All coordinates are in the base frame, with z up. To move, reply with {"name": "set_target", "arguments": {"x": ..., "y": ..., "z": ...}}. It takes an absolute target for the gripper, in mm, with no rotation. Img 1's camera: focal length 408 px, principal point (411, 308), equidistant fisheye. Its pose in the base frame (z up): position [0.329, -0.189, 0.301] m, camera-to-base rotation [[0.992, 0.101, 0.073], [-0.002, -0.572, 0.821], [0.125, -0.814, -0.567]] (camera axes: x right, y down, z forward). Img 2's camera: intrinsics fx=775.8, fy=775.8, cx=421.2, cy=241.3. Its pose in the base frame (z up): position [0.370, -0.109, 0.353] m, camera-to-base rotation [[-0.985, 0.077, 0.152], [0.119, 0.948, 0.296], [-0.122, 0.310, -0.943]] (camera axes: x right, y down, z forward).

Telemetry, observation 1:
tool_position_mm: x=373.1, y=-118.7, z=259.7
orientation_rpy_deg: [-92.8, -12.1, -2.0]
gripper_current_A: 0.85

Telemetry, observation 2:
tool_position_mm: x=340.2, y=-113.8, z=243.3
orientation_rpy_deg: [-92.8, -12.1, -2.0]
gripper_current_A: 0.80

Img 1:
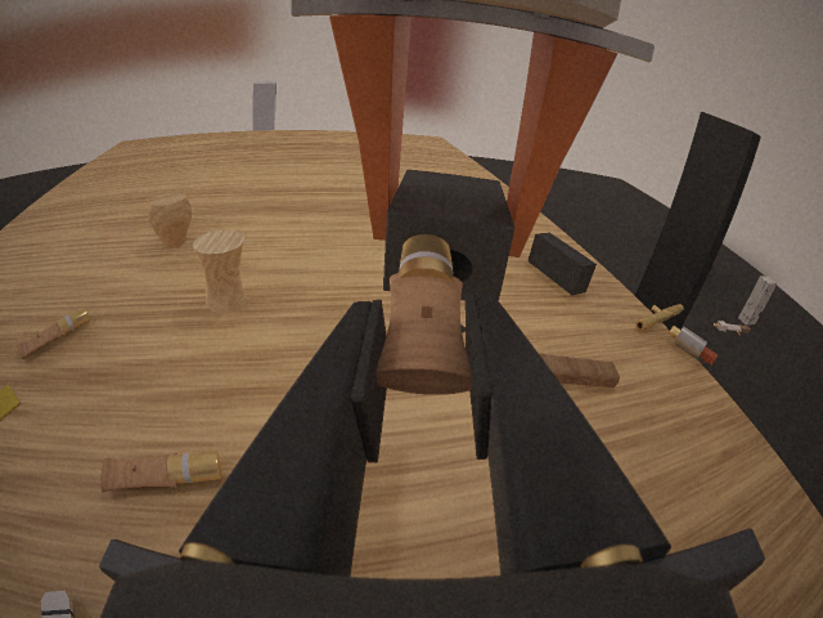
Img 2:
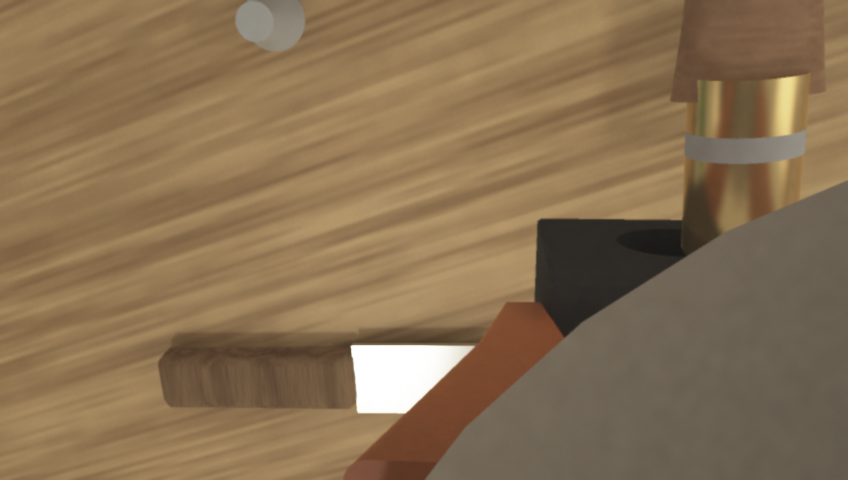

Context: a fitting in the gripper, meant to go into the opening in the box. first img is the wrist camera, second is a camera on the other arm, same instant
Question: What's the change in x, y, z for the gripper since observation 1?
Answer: x=-32.9, y=4.9, z=-16.4
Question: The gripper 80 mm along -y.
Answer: {"name": "set_target", "arguments": {"x": 340.2, "y": -193.8, "z": 243.3}}
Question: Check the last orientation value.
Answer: [-92.8, -12.1, -2.0]
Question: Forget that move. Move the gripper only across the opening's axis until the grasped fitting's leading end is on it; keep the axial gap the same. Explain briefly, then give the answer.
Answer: Now at x=340.2, y=-113.8, z=243.3
Move by x=7.5, y=-0.8, z=-5.6
x: 340.2 + 7.5 = 347.7
y: -113.8 - 0.8 = -114.6
z: 243.3 - 5.6 = 237.7
So: {"name": "set_target", "arguments": {"x": 347.7, "y": -114.6, "z": 237.7}}
